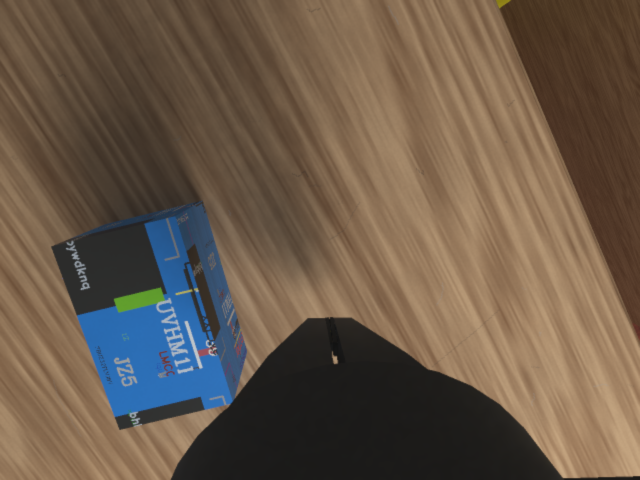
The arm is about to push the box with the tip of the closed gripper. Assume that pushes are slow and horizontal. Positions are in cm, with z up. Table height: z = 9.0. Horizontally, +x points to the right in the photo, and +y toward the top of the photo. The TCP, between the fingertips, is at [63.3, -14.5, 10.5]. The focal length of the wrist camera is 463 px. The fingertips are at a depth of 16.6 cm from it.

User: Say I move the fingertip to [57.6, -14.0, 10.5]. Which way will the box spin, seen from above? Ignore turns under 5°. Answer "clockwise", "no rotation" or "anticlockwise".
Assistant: clockwise

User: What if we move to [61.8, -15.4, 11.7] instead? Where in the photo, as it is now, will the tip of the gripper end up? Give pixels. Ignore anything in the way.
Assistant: [285, 362]

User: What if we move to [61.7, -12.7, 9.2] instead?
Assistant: [284, 264]

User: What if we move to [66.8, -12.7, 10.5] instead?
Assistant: [428, 272]

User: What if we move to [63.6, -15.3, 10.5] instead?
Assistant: [338, 344]
